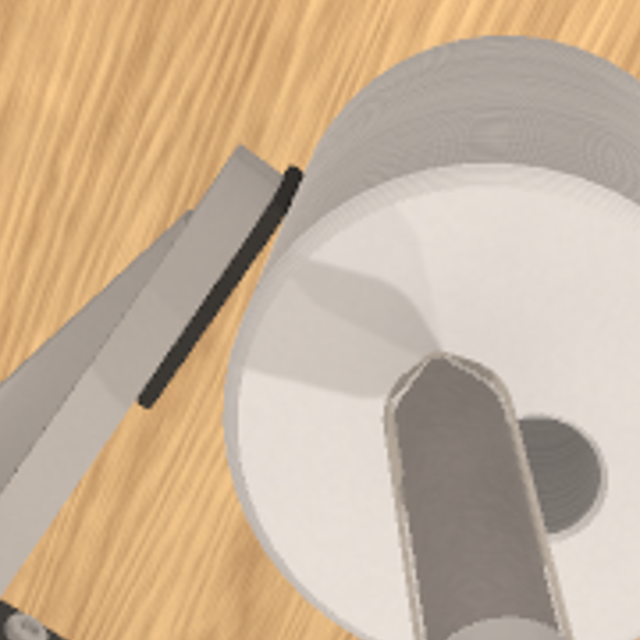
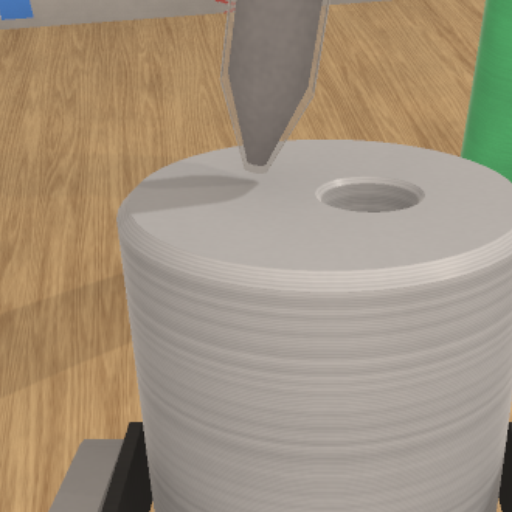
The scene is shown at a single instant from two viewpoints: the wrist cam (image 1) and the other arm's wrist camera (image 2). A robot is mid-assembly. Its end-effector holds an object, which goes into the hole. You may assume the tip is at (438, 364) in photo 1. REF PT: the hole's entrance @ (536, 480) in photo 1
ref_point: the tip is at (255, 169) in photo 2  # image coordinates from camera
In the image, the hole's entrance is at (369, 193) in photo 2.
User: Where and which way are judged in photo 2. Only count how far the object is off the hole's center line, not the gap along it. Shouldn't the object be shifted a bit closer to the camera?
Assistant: Yes
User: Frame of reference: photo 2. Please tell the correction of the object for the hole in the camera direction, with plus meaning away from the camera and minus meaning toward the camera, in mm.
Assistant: -4 mm
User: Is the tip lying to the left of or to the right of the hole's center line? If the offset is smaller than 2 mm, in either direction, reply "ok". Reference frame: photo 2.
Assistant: left
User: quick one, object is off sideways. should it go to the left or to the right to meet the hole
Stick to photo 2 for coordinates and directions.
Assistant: to the right
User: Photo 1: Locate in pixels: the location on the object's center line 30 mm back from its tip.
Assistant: (479, 570)
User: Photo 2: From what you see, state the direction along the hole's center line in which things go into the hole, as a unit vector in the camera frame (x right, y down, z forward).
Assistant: [0.00, 0.86, 0.51]
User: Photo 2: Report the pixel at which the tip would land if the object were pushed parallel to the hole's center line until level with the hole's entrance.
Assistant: (256, 182)
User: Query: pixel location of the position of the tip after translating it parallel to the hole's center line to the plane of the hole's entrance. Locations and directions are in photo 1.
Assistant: (439, 358)
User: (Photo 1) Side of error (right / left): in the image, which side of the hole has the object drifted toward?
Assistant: Left
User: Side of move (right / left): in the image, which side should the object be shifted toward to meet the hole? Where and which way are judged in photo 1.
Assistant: Right
